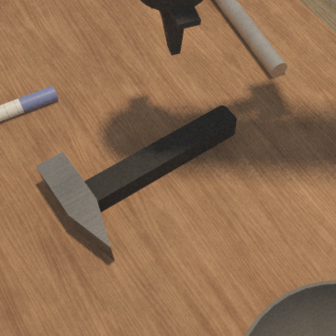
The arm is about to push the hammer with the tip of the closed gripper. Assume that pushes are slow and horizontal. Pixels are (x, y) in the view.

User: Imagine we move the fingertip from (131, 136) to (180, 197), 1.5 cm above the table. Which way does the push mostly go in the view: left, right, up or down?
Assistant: down

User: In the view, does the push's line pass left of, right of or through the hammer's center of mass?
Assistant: Right of it

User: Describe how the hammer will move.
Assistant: It slides, and turns clockwise by about 40° (seen from above).
